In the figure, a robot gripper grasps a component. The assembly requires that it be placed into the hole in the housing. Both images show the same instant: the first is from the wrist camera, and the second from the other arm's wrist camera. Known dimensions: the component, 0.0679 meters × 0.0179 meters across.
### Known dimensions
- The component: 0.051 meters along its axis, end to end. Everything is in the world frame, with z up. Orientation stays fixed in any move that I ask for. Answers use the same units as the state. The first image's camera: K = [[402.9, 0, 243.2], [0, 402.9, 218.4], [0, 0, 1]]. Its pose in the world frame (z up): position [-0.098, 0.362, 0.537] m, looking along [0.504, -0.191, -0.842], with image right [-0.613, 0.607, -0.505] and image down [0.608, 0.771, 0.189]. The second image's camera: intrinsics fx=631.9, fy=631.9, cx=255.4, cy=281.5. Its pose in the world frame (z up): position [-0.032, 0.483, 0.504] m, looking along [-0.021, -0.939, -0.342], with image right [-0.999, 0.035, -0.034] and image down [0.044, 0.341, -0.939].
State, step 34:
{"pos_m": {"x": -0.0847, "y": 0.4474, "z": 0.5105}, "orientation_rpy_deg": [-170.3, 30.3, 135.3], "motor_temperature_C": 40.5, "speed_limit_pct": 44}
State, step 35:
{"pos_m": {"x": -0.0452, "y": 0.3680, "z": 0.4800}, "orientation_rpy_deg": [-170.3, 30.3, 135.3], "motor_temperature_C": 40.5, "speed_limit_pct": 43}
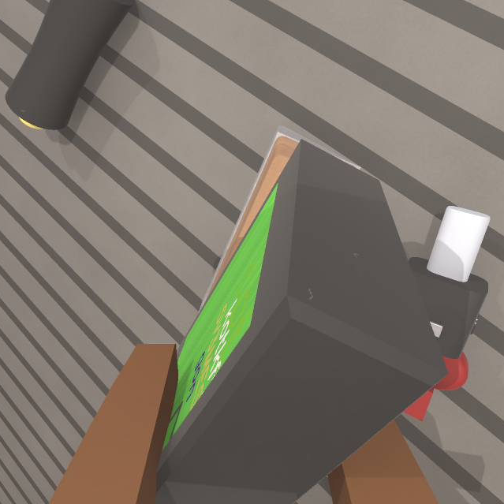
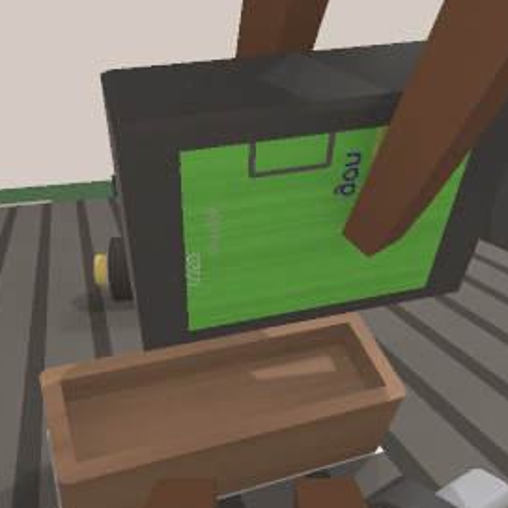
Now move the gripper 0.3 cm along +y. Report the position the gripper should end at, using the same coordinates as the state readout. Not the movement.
{"x": -0.0452, "y": 0.3710, "z": 0.4800}

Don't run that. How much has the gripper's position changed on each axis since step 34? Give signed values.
{"x": 0.0395, "y": -0.0794, "z": -0.0305}
